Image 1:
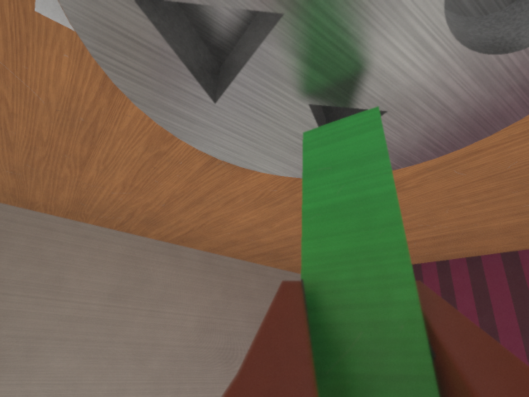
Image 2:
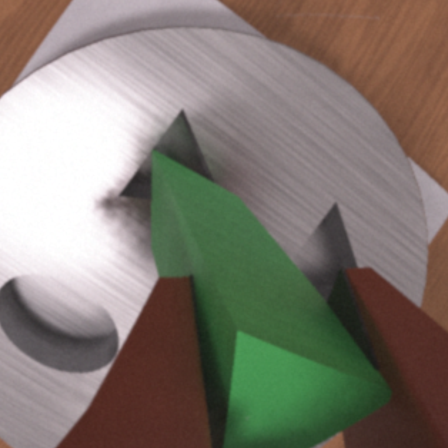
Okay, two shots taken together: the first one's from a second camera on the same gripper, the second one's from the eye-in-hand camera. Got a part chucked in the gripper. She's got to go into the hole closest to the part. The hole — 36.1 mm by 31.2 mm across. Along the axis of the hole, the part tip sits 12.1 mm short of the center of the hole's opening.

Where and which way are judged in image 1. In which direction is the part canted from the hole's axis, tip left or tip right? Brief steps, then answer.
Tip at [345, 134]
50 mm back along its center line: [356, 241]
If it were straight, that would be at [363, 246]
The difference has a component of 5.5 px left
At about 3.07 px/mm, that's 5.5 / 3.07 = 1.8 mm
Its rear end leans asin(1.8 / 50) = 2° that way, so its tip points right
So: Right

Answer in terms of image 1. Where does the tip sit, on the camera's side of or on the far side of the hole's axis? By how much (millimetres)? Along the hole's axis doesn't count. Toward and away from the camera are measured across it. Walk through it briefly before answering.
Image 1: tip at [345, 134], hole at [341, 124]
Image 2: tip at [181, 198], hole at [175, 170]
Let g be the gap along the axis, d the offset away from image 1's camera, and s the offset to the right in image 1
s ≈ 1.2 mm
In image 1 it looks 4.8 mm out along the axis: 0.74 g + 0.67 d = 4.8
In image 2 it looks 8.5 mm out along the axis: 0.21 g - 0.97 d - 0.13 s = 8.5
Solving: g = 12.2 mm, d = -6.3 mm
So: Camera's side, 6.3 mm

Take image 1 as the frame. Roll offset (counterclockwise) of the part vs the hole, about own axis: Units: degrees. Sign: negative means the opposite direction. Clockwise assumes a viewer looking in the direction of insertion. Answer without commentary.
36

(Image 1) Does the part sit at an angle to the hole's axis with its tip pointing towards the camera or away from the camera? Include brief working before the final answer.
If it were straight, the part would be seen about 50° from end-on
It's seen about 45° from end-on
Its rear end leans 50 - 45 = 5° towards the camera, so its tip points away from the camera
So: Away

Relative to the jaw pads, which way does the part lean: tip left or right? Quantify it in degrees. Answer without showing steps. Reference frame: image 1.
Right, 4°
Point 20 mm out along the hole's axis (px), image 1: [346, 158]
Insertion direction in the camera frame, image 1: [0.01, -0.85, 0.52]
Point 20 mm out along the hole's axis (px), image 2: [181, 183]
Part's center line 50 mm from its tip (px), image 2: [216, 270]
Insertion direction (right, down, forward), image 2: [-0.01, -0.10, 0.99]
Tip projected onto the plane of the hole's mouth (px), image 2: [177, 189]
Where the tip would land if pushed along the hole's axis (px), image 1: [342, 114]

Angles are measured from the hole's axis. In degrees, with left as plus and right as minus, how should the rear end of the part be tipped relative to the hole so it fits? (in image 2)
+4°

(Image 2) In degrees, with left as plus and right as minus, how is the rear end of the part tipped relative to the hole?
-4°

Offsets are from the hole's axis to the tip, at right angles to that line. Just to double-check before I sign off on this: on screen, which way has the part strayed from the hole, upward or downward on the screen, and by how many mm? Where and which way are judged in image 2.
Downward, 6.4 mm

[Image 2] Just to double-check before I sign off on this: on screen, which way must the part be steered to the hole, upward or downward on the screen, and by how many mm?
Upward, 6.4 mm

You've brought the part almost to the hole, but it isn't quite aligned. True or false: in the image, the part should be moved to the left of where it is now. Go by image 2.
True
